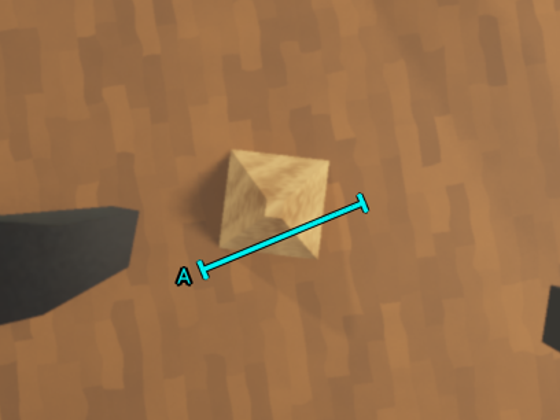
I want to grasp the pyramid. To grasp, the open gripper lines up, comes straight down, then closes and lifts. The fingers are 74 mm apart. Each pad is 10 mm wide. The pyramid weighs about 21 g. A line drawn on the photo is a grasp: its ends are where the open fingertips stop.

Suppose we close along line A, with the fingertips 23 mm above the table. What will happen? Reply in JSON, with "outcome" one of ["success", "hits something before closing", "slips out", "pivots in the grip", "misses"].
{"outcome": "slips out"}
